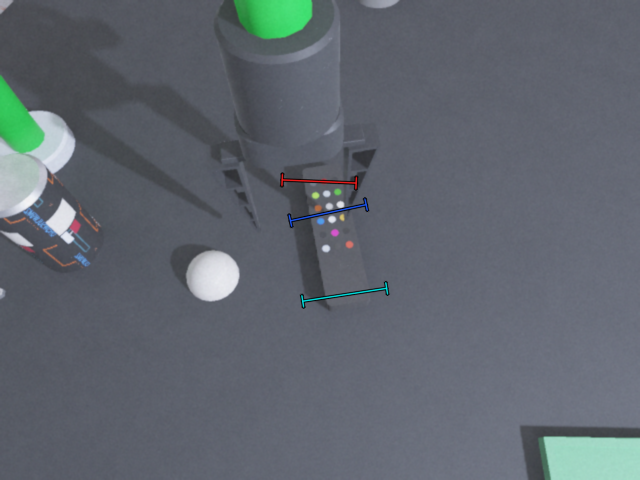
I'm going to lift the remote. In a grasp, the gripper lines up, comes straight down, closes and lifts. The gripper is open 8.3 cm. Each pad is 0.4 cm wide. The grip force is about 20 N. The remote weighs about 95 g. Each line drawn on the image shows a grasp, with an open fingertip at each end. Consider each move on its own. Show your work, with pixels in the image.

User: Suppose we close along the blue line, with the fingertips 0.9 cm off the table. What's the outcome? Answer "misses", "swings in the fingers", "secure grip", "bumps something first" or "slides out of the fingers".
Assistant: Open fingertips: (290, 220) and (366, 204)
Way in: clear.
The fingers overlap it by 0.8 cm from their tips.
Width at the pads: 4.2 cm
Once gripped, the pads press on it head-on.
Weight: about 95 g
Center of mass: (334, 233), 2.6 cm horizontally from the middle of where it's gripped
The pads can hold that.
Answer: secure grip

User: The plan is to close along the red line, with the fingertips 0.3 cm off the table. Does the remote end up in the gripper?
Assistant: Open fingertips: (282, 179) and (356, 183)
Way in: clear.
The fingers overlap it by 1.4 cm from their tips.
Width at the pads: 4.4 cm
Once gripped, the pads press on it about 10° from head-on.
Weight: about 95 g
Center of mass: (334, 233), 6.9 cm horizontally from the middle of where it's gripped
The pads can hold that.
Answer: Yes
